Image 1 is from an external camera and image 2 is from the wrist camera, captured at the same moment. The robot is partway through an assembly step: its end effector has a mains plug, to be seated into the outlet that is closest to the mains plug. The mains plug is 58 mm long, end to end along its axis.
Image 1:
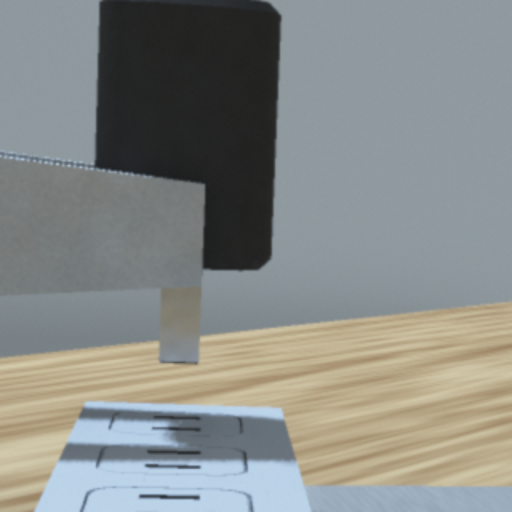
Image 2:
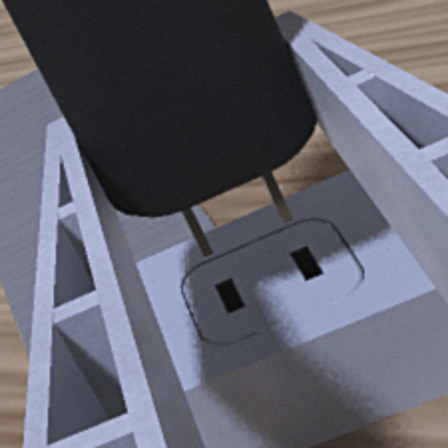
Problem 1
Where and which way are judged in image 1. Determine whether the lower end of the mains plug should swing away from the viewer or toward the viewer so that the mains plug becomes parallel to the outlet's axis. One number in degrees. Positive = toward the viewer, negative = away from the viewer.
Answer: 0

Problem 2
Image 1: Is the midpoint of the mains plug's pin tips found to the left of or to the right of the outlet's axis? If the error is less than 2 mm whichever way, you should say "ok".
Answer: ok
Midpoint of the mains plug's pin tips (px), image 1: (179, 359)
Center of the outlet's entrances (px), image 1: (177, 423)
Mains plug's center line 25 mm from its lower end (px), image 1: (184, 206)
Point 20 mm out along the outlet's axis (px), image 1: (181, 302)
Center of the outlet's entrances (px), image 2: (267, 279)
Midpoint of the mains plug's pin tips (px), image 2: (243, 228)
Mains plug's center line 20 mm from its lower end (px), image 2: (194, 126)
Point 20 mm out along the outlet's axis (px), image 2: (220, 182)
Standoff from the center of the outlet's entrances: 11 mm
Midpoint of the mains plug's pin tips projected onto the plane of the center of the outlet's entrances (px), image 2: (267, 279)
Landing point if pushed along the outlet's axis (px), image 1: (177, 423)
